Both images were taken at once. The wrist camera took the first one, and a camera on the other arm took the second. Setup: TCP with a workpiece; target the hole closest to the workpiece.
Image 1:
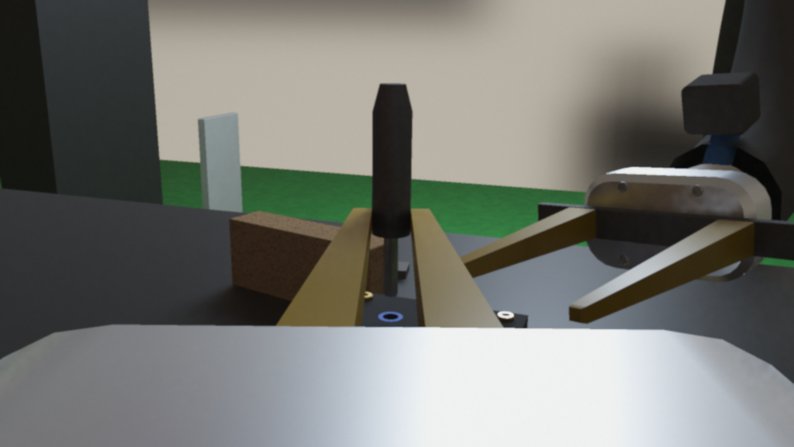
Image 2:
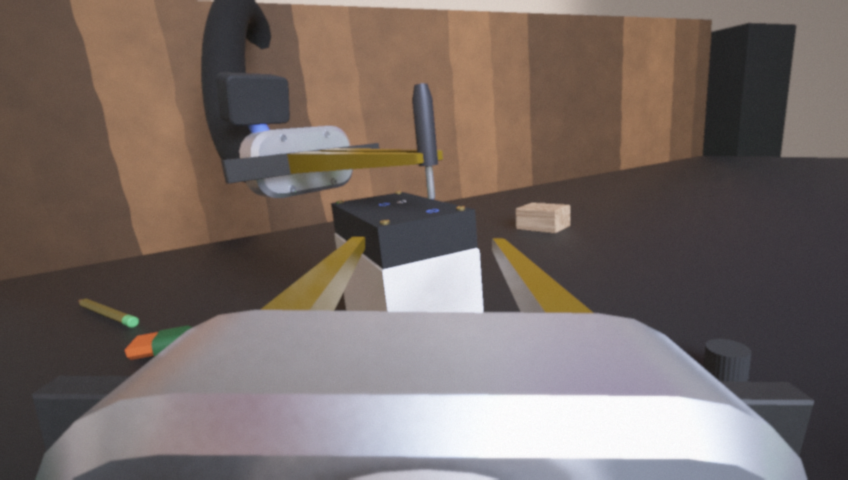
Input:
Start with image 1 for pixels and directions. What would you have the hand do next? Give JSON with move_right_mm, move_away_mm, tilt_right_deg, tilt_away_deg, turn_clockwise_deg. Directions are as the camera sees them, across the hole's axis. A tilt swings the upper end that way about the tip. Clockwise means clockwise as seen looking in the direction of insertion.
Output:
{"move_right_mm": 0.1, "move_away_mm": 0.0, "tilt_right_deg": 0, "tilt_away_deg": 0, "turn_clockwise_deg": 0}
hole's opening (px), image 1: (390, 316)
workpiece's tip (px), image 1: (390, 295)
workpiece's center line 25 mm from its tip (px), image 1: (391, 208)
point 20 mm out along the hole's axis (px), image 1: (391, 248)
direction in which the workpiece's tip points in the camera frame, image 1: [-0.01, 0.97, 0.25]
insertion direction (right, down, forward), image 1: [-0.01, 0.97, 0.25]
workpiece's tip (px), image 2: (431, 199)
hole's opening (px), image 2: (432, 211)
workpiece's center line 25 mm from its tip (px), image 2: (427, 151)
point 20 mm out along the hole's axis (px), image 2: (429, 173)
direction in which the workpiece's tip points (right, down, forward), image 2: [0.09, 0.96, 0.26]
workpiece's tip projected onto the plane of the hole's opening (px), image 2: (432, 210)
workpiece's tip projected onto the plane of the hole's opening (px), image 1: (390, 316)
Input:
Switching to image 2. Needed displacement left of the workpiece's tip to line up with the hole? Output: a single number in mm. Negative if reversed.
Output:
+0.1
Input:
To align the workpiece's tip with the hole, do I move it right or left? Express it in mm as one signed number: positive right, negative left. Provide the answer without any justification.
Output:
-0.1
